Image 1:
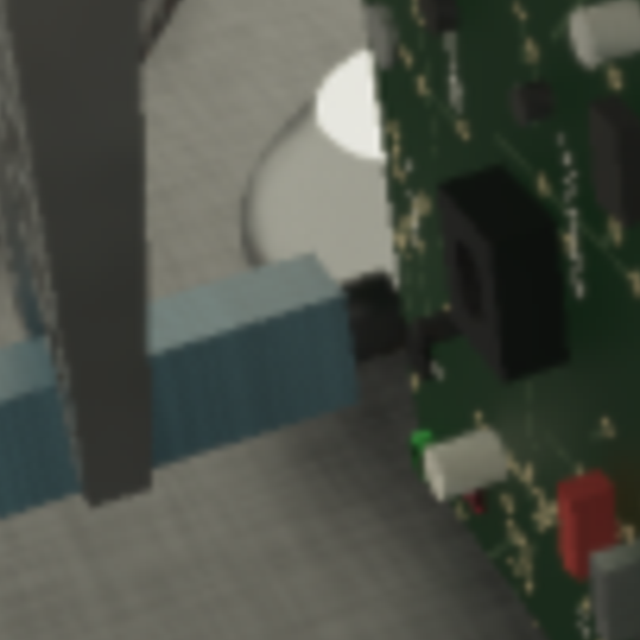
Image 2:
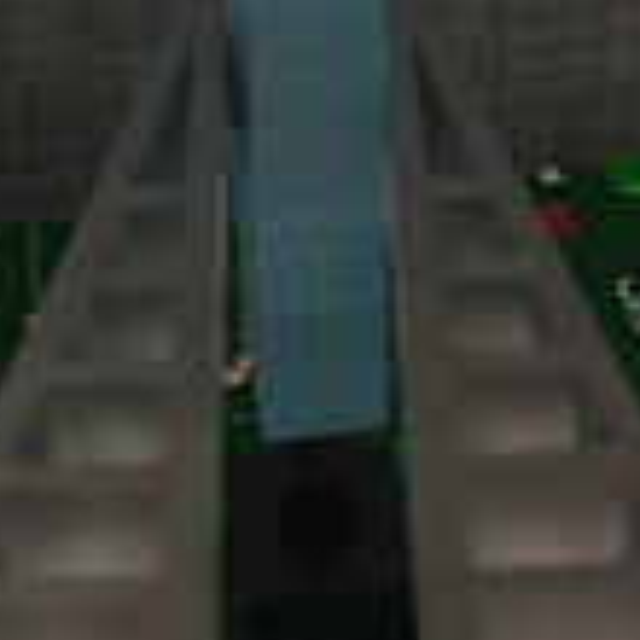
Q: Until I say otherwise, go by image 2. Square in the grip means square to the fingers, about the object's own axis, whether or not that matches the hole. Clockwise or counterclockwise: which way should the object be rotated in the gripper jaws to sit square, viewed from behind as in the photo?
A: Clockwise
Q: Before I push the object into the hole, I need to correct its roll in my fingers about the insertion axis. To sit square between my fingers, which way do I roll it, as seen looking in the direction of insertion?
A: Clockwise
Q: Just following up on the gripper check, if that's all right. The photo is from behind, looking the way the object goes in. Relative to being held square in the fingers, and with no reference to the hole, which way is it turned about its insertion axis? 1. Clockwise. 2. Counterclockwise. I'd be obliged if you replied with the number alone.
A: 2
